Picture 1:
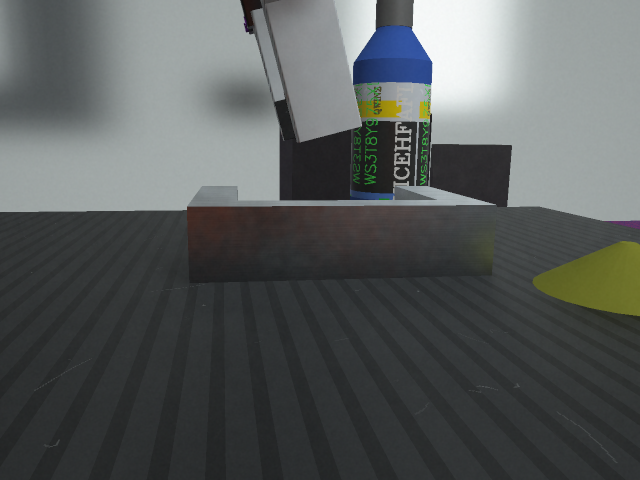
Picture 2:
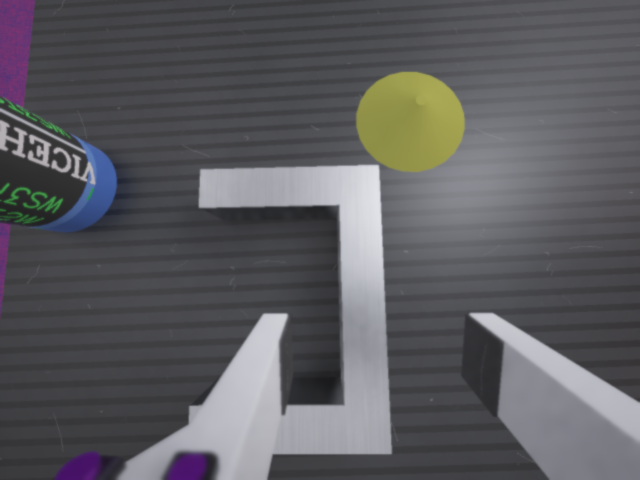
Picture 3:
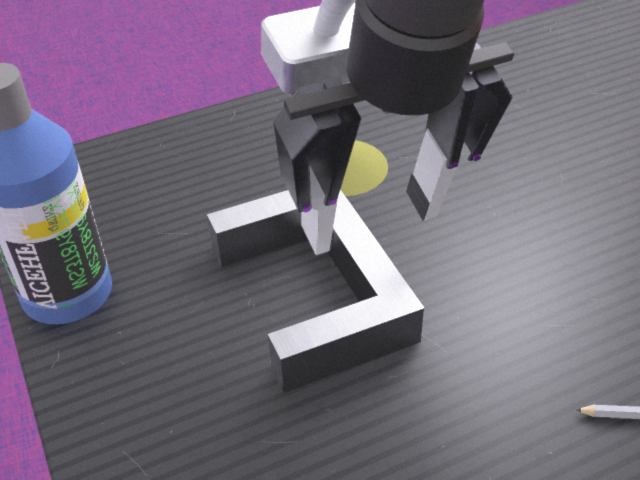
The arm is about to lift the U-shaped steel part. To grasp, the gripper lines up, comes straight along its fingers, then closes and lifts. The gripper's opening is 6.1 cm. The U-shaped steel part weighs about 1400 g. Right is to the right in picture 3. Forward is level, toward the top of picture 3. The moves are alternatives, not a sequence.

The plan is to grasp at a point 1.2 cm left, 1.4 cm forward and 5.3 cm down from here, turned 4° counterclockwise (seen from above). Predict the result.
It's held firmly, and lifts cleanly.

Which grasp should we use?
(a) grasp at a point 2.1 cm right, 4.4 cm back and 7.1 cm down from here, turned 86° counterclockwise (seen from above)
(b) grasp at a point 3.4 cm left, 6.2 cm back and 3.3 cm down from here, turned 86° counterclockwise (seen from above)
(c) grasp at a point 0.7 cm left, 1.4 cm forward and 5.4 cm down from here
(c)

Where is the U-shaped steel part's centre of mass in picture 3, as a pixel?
(326, 270)

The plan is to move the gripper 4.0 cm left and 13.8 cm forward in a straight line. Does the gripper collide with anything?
No.

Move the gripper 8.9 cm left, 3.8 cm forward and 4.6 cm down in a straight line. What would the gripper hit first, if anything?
The U-shaped steel part

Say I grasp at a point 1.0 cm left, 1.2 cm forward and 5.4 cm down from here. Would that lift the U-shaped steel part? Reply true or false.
true

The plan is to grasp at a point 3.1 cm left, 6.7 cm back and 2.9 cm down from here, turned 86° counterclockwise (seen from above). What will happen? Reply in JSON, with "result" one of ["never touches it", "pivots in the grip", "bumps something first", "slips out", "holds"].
{"result": "slips out"}

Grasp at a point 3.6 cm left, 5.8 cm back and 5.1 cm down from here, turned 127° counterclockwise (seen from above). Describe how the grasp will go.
A finger hits the U-shaped steel part on the way in.

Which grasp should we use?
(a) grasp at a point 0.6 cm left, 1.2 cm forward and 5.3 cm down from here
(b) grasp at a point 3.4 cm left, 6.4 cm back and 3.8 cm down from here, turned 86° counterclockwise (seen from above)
(a)
